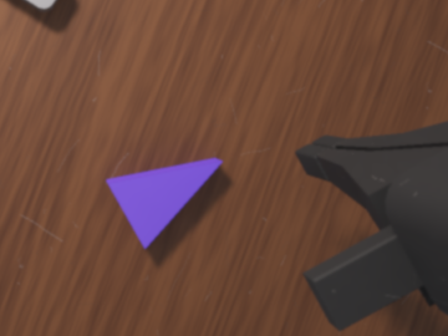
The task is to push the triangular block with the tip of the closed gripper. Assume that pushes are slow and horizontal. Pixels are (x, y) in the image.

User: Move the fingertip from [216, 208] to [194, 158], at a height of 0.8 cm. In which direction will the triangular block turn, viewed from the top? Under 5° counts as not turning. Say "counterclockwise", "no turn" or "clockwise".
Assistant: counterclockwise

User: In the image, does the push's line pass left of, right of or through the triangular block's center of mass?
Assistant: Right of it

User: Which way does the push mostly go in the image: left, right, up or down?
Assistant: up
